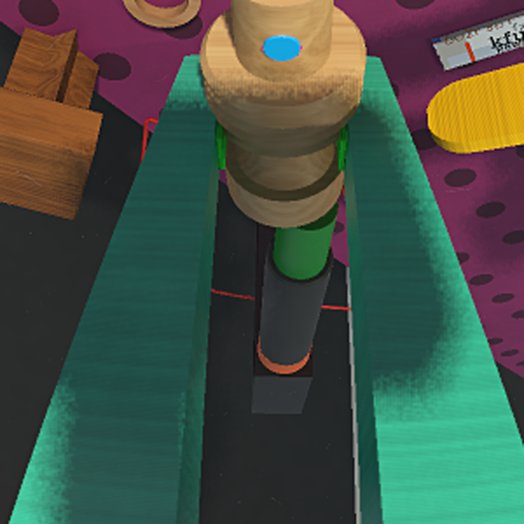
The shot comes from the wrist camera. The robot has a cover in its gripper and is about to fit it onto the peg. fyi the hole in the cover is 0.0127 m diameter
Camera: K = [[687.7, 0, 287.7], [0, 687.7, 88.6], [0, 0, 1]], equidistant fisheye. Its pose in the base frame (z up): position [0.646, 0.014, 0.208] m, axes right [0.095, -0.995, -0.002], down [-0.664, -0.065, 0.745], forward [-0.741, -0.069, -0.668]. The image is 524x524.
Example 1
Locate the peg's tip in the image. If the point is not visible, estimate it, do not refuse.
[308, 204]
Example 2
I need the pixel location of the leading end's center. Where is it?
[285, 176]
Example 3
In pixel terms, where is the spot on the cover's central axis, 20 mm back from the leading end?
[284, 112]
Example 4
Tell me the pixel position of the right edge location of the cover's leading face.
[343, 182]
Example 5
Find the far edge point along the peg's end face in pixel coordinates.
[311, 180]
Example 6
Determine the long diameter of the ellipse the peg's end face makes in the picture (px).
60
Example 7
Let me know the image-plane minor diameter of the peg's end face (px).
50
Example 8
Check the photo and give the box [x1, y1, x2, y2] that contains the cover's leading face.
[227, 129, 342, 227]
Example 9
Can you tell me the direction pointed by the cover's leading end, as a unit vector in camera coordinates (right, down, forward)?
[0.01, 0.62, 0.78]
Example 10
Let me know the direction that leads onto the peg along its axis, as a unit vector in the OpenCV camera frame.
[-0.06, 0.67, 0.74]
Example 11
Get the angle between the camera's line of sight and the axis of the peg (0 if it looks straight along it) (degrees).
33
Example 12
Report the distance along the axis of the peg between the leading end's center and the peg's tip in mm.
8.0 mm
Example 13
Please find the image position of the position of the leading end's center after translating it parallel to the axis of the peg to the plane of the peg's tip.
[282, 199]
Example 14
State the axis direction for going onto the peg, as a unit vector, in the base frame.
[-1.00, -0.03, 0.00]
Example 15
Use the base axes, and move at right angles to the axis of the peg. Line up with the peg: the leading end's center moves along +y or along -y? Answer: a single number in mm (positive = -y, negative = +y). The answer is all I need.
5.0
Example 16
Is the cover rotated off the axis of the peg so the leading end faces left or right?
right
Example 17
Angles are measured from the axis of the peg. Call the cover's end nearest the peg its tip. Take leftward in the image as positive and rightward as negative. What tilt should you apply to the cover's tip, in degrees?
4°
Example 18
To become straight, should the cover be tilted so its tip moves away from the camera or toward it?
It should be tilted so its tip moves toward the camera.
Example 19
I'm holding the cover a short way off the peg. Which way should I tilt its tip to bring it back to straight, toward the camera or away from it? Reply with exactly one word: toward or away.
toward
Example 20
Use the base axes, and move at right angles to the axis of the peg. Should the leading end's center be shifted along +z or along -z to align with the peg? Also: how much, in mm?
0.9 mm +z
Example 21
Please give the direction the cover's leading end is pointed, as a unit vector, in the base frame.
[-0.99, -0.10, -0.06]
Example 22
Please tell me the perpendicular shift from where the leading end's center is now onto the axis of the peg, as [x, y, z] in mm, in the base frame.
[0.2, -5.0, 0.9]
